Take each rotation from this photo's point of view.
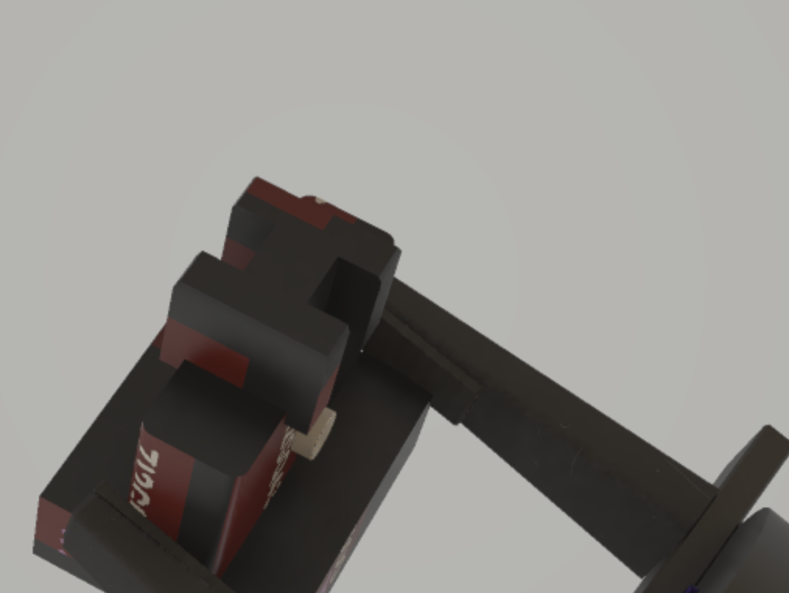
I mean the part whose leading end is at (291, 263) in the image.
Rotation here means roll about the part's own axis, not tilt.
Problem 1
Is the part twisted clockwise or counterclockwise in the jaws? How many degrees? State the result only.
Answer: Counterclockwise, 9°
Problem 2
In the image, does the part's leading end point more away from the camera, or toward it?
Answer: Toward
